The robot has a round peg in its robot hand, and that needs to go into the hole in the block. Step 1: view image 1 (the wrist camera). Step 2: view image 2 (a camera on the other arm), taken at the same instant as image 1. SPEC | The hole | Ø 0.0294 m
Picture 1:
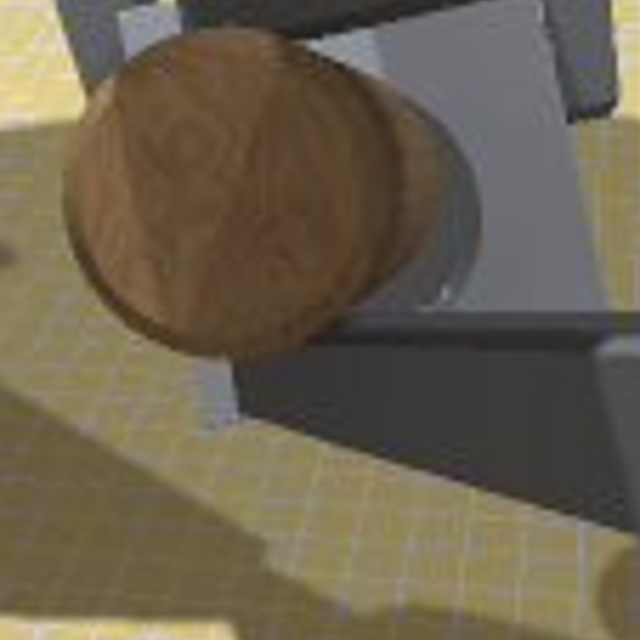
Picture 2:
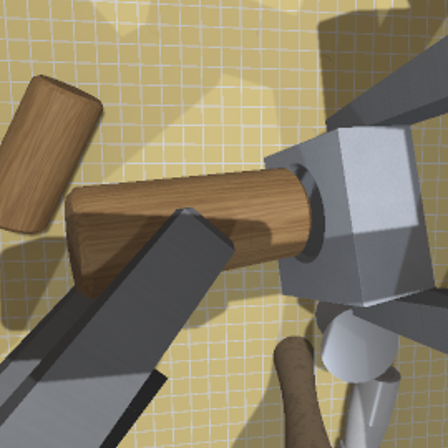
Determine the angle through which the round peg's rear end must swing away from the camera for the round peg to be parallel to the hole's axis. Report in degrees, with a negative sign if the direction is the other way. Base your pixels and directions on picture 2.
1
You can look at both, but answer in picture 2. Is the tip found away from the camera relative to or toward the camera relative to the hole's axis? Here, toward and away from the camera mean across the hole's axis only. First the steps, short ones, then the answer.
Tip at (291, 211), hole at (298, 213)
Gap along the axis ≈ 5.0 mm
Pushed straight in, it lands at (305, 209)
Its miss has a component of 7.1 px toward the camera
Scale that way ≈ 1.44 px/mm
Offset = 7.1 / 1.44 = 4.9 mm
So: Toward
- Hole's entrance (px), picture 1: (342, 219)
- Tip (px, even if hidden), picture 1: (320, 182)
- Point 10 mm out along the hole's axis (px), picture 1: (331, 224)
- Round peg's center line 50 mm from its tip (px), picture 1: (243, 190)
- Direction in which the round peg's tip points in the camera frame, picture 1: [0.20, 0.04, 0.98]
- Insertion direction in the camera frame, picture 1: [0.20, 0.02, 0.98]
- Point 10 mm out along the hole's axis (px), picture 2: (271, 217)
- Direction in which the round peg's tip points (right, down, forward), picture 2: [0.81, -0.10, 0.57]
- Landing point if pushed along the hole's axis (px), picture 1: (326, 181)
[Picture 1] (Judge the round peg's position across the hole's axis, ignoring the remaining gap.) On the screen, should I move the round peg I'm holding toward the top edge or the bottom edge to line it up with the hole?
bottom
